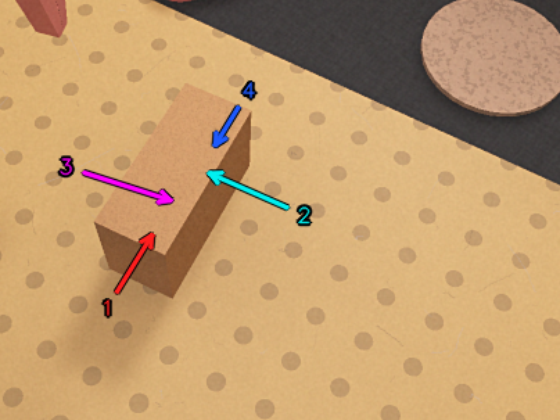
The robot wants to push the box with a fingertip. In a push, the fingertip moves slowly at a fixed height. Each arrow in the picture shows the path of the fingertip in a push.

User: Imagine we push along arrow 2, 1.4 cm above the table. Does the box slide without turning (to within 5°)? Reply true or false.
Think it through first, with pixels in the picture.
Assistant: The push goes from (287, 207) to (209, 173).
In the picture, it goes mostly left.
The center of mass is at (179, 190). Projected to the push's height, it's at (180, 203).
The push's line passes above the center of mass.
Pushing left, above the center of mass, turns it counterclockwise.
Answer: false
